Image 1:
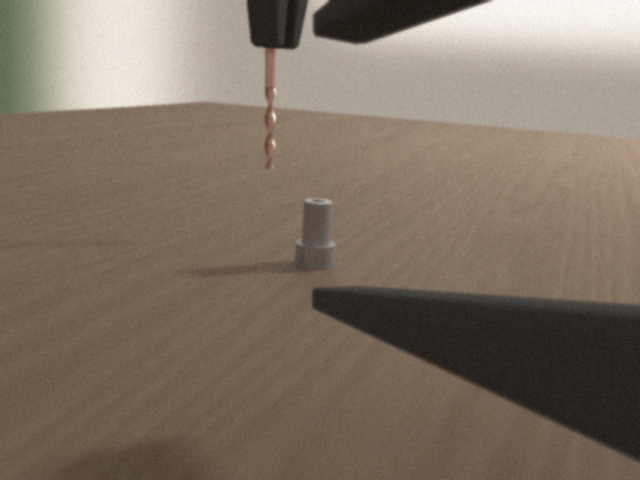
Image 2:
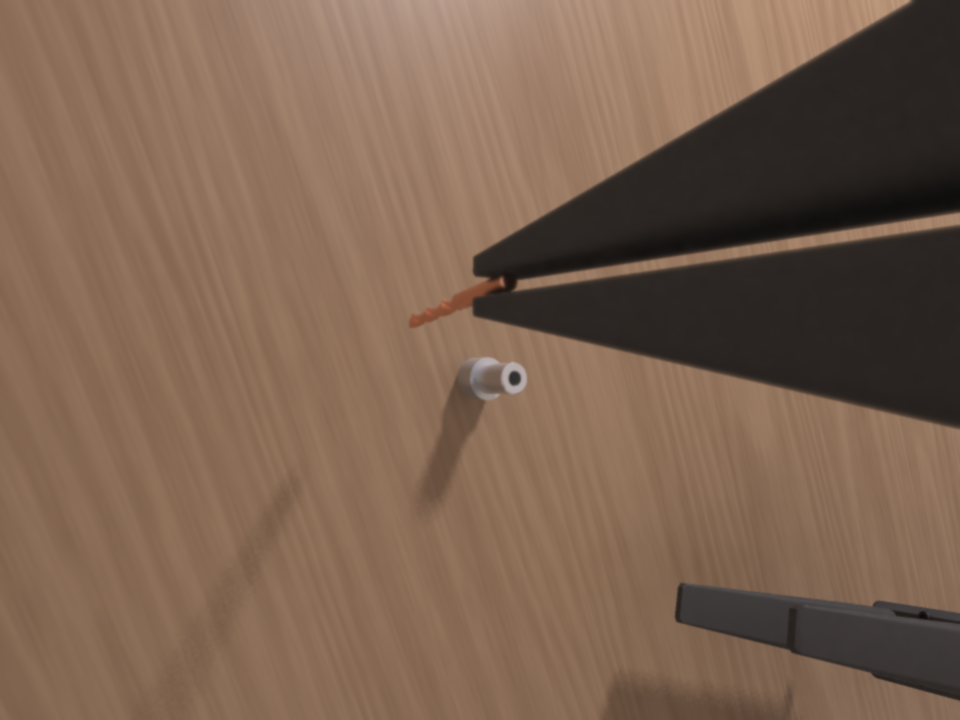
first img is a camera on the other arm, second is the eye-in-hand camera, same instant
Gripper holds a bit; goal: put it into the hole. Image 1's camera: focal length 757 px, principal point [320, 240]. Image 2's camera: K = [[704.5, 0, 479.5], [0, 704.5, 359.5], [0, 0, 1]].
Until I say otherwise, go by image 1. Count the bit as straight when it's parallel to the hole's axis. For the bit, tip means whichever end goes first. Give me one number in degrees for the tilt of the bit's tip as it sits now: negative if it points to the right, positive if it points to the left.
-2°
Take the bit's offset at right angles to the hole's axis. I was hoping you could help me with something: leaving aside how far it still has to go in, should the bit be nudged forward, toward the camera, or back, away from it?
forward
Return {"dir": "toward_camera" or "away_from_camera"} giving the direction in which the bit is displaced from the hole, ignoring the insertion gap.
{"dir": "away_from_camera"}
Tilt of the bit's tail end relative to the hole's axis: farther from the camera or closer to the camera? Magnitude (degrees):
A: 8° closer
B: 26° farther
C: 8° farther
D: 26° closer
C
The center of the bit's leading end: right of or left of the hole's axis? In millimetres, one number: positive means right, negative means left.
-18
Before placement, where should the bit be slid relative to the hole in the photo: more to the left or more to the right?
It should be slid more to the right.
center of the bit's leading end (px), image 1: [269, 168]
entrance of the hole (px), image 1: [318, 200]
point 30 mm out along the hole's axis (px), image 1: [323, 111]
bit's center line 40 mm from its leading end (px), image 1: [270, 61]
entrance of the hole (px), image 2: [515, 378]
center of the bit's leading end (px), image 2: [412, 321]
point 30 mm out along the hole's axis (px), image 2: [580, 378]
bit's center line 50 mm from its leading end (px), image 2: [498, 285]
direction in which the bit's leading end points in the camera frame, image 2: [-0.45, 0.10, 0.89]
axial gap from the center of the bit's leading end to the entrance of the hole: 5 mm
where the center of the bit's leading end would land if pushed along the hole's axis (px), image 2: [404, 322]
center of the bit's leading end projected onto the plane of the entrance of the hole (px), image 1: [268, 180]
